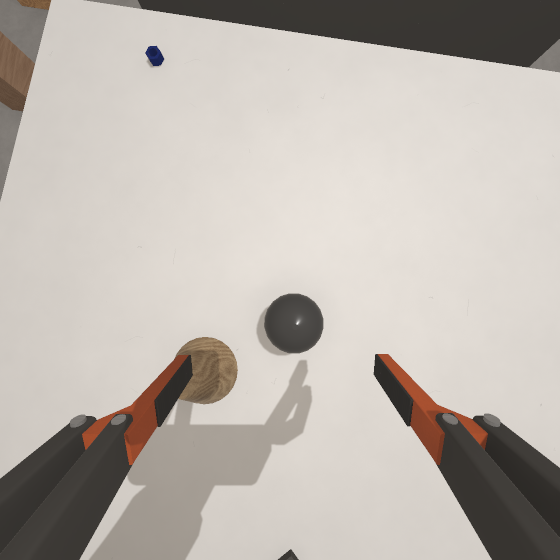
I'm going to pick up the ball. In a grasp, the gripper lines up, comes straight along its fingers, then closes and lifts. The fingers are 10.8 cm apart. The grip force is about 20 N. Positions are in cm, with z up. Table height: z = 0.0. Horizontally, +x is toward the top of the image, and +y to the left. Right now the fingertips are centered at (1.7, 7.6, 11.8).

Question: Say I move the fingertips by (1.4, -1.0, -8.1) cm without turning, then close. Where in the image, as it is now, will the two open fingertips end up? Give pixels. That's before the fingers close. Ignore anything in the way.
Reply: (236, 323) and (350, 323)

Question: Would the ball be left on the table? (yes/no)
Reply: no
